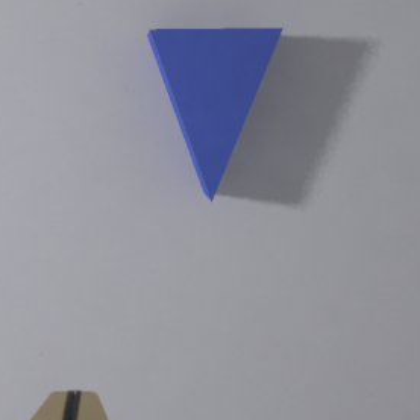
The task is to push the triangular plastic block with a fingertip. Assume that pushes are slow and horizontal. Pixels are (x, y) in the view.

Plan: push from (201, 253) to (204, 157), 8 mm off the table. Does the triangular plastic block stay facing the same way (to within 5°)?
Yes
